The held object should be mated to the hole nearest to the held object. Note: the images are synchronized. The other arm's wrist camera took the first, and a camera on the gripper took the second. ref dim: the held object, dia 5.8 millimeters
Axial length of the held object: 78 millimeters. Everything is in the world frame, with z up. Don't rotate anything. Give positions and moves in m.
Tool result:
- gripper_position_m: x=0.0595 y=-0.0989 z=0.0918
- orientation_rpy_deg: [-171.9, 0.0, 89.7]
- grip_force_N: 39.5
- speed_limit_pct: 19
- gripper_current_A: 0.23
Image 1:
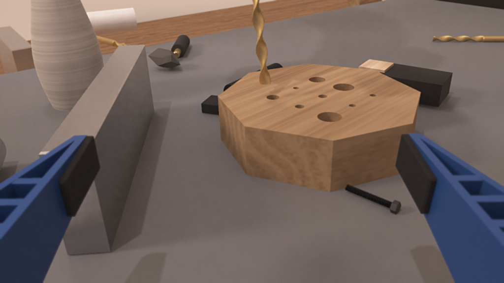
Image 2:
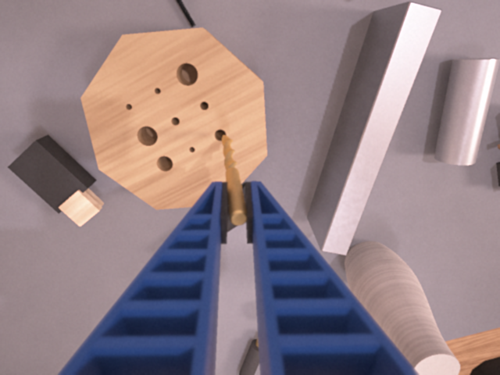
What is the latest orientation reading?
[-171.9, 0.0, 89.7]
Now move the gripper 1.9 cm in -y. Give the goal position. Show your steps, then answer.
Now at x=0.0595 y=-0.0989 z=0.0918
Move by x=0.0000 y=-0.0190 z=0.0000
x: 0.0595 + 0.0000 = 0.0595
y: -0.0989 - 0.0190 = -0.1179
z: 0.0918 + 0.0000 = 0.0918
Final answer: x=0.0595 y=-0.1179 z=0.0918
